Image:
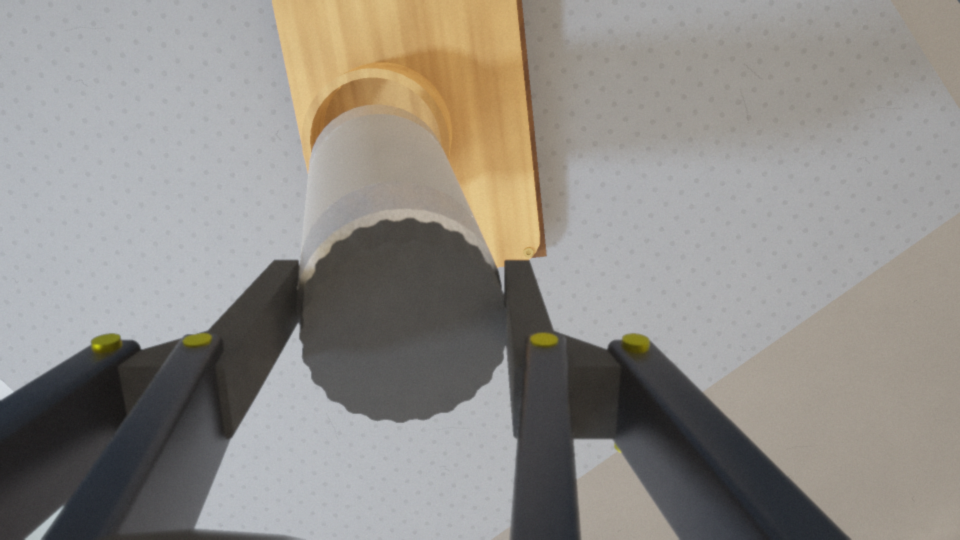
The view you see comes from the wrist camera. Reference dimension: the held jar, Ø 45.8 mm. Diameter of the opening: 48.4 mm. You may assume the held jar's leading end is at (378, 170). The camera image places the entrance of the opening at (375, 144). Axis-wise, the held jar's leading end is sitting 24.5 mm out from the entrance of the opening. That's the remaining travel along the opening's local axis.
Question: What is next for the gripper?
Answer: Swing the held jar's back end 10° left and 6° up in the image, pivoting on its leading end. Move the held jar 0.004 m left and 0.004 m up in the image. Then guide it straight in.
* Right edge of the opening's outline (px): (441, 144)
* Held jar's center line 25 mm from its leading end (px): (382, 195)
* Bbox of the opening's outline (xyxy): [310, 77, 441, 208]
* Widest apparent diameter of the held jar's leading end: 124 px
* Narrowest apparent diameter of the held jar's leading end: 117 px
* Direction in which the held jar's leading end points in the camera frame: [-0.18, -0.43, 0.88]
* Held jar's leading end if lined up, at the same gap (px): (365, 158)
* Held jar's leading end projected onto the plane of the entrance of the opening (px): (386, 155)
